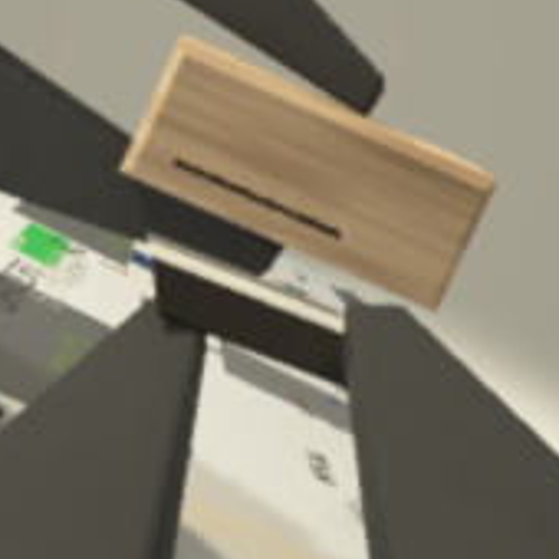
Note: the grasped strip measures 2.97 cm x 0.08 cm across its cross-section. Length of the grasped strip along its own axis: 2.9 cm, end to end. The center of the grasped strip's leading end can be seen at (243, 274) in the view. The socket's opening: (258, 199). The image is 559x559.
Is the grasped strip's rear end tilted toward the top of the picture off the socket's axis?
No
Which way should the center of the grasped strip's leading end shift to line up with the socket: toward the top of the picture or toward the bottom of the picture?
Up
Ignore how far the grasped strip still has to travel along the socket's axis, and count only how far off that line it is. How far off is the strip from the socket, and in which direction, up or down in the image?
5.9 mm down
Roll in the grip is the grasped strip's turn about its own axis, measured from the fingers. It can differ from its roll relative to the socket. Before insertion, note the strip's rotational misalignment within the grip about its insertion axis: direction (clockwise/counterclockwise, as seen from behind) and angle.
Clockwise, 24°
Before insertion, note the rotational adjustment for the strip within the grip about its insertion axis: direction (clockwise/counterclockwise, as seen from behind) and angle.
Counterclockwise, 24°
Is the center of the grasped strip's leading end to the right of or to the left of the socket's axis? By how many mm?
Left, 2.5 mm
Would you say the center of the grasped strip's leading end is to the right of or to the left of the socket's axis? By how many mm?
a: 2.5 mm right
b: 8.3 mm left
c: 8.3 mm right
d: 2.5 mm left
d
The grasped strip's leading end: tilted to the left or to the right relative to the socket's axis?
Left
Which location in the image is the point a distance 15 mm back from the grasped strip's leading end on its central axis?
(259, 313)
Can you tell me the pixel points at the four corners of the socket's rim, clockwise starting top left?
(176, 158), (344, 233), (341, 241), (172, 165)
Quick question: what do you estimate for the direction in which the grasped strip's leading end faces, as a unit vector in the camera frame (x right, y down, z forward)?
[-0.12, -0.12, 0.99]
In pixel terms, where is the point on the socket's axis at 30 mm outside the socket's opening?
(262, 247)
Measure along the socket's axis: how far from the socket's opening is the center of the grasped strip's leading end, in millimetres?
Unclear from nearly end-on: about 19 to 36 mm. A look from the side would settle it.
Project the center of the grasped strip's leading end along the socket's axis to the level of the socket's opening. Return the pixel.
(243, 235)
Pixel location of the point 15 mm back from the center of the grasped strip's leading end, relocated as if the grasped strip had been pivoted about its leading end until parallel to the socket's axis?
(243, 307)
